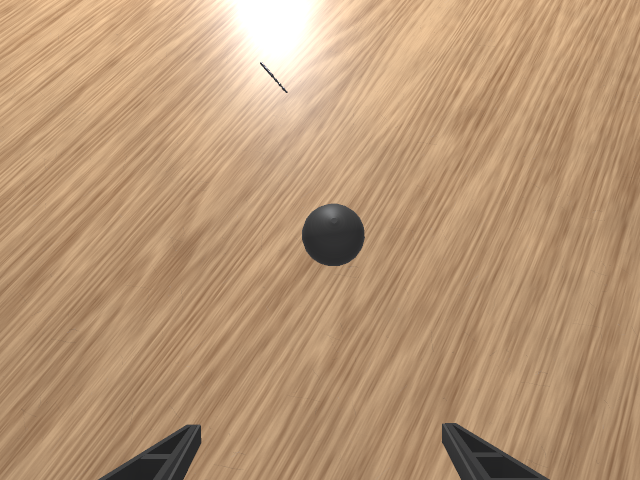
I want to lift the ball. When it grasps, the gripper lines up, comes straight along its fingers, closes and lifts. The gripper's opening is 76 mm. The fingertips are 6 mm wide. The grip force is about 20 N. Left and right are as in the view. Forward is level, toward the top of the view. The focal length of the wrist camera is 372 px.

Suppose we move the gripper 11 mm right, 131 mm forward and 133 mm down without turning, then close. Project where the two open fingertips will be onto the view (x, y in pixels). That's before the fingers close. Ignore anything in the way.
(286, 235) and (383, 234)

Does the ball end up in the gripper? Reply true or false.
true

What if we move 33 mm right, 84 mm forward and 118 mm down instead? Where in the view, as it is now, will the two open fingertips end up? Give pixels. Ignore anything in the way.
(313, 287) and (423, 286)

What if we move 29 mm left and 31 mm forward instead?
(130, 333) and (347, 332)

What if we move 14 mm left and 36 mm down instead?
(192, 428) and (381, 427)

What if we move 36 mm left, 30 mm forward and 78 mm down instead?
(185, 361) and (325, 360)

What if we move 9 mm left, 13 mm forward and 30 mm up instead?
(139, 382) and (433, 381)

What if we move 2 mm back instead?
(200, 439) and (442, 438)

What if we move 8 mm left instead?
(174, 433) and (415, 432)
